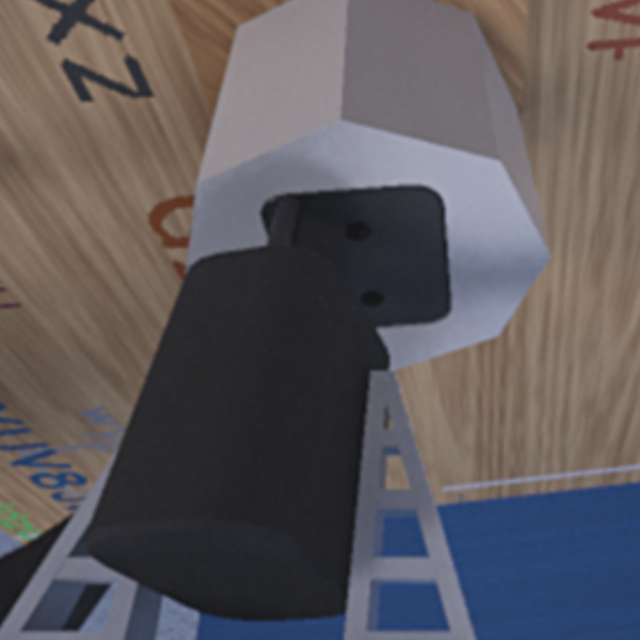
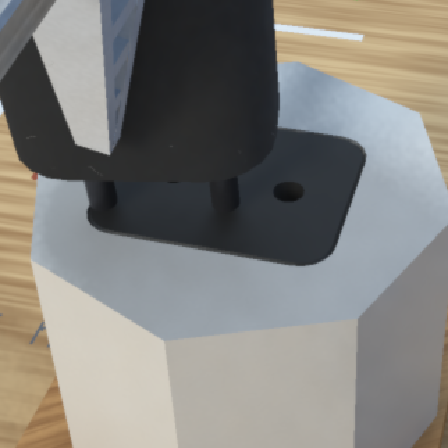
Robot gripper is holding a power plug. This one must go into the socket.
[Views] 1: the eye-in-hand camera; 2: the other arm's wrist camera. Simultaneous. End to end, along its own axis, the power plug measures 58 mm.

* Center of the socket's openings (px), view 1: x=365, y=267
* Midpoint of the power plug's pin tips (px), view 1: x=314, y=242
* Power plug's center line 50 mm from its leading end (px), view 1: x=249, y=521
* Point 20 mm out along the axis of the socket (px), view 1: x=364, y=354
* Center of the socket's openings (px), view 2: x=231, y=182
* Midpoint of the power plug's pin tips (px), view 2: x=165, y=203
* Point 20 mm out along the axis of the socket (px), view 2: x=224, y=80
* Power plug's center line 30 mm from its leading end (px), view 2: x=138, y=56
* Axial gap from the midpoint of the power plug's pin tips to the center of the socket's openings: 0 mm
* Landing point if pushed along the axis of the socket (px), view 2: x=165, y=206
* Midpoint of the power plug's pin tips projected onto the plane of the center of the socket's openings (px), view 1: x=314, y=240

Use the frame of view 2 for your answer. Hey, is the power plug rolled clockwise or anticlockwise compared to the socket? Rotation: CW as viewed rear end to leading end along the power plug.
Anticlockwise

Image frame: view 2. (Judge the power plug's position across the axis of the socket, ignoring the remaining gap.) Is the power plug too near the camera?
Yes

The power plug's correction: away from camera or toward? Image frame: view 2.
Away from the camera.

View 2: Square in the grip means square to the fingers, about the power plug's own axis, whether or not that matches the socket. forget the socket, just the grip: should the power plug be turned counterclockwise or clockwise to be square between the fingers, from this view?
clockwise

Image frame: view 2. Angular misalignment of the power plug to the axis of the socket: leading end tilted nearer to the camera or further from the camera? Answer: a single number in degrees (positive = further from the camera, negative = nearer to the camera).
6

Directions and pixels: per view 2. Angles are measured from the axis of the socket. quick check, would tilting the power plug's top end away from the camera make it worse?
no

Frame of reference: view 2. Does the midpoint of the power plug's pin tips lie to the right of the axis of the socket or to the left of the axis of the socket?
Left

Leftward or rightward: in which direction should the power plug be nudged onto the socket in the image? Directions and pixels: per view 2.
Rightward

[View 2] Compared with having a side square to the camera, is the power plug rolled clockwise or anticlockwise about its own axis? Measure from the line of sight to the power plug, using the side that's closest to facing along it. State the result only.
Clockwise

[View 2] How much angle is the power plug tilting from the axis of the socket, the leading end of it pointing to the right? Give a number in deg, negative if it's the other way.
2

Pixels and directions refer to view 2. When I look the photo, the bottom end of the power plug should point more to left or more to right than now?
left

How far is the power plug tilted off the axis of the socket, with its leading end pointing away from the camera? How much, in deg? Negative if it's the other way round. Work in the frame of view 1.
-2

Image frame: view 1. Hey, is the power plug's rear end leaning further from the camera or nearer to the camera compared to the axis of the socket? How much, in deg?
Further, 2 deg
